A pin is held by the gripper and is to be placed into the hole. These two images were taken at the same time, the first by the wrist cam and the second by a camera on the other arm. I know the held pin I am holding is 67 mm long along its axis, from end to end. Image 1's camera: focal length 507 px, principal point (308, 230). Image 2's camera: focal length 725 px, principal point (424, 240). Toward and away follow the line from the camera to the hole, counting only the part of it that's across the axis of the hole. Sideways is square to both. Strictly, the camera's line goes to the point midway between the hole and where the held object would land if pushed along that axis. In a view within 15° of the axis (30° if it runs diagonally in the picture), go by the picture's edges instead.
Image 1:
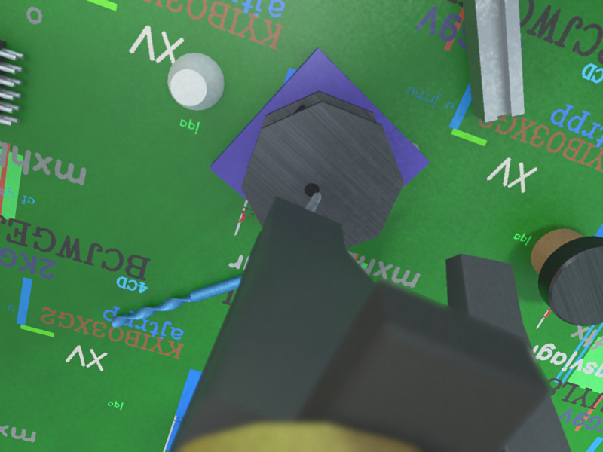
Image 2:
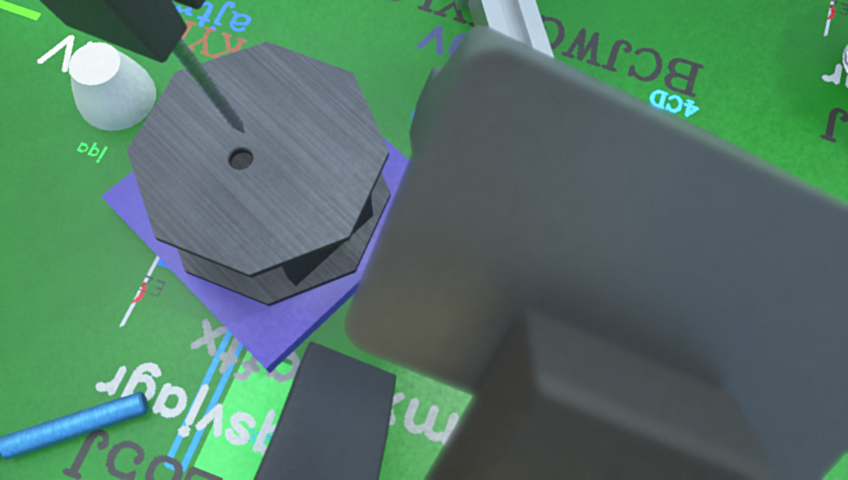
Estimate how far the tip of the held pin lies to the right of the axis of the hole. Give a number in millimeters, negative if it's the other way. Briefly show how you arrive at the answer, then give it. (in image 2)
Tip at (243, 132), hole at (240, 158)
Gap along the axis ≈ 8.5 mm
Pushed straight in, it lands at (251, 150)
Its miss has a component of 12.9 px to the right
Scale that way ≈ 4.43 px/mm
Offset = 12.9 / 4.43 = 2.9 mm
So: 2.9

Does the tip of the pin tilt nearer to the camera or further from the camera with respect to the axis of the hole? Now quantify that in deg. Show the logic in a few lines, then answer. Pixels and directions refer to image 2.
Tip at (243, 132)
20 mm back along its center line: (202, 78)
If it were straight, that would be at (222, 81)
The difference has a component of 10.8 px further from the camera
At about 4.4 px/mm, that's 10.8 / 4.4 = 2.5 mm
Its back end leans asin(2.5 / 20) = 7° that way, so its tip points nearer to the camera
So: 7° nearer

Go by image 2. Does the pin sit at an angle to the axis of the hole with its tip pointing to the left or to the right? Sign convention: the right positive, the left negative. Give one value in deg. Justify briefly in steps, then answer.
Tip at (243, 132)
20 mm back along its center line: (202, 78)
If it were straight, that would be at (222, 81)
The difference has a component of 17.2 px to the left
At about 5.26 px/mm, that's 17.2 / 5.26 = 3.3 mm
Its back end leans asin(3.3 / 20) = 9° that way, so its tip points to the right
So: 9

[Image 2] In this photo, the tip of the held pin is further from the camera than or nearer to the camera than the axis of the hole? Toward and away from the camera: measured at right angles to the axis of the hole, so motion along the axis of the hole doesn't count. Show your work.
Image 2: tip at (243, 132), hole at (240, 158)
Image 1: tip at (319, 193), hole at (311, 190)
Let g be the gap along the axis, d the offset away from image 2's camera, and s the offset to the right in image 2
s ≈ 2.9 mm
In image 2 it looks 4.8 mm out along the axis: 0.49 g + 0.87 d - 0.01 s = 4.8
In image 1 it looks 1.2 mm out along the axis: 0.33 g - 0.88 d - 0.34 s = 1.2
Solving: g = 8.6 mm, d = 0.7 mm
So: further
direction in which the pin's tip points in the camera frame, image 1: [0.18, -0.36, 0.92]
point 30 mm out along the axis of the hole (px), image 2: (207, 85)
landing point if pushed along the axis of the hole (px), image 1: (318, 185)

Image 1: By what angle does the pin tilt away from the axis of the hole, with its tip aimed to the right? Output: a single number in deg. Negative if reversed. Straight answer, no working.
11

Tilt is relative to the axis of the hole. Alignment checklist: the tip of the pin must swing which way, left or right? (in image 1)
left

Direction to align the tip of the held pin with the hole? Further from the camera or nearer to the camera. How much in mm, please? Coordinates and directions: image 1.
1.7 mm further

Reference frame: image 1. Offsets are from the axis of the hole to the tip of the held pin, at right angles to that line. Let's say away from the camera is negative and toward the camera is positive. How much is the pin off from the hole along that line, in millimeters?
+1.7 mm
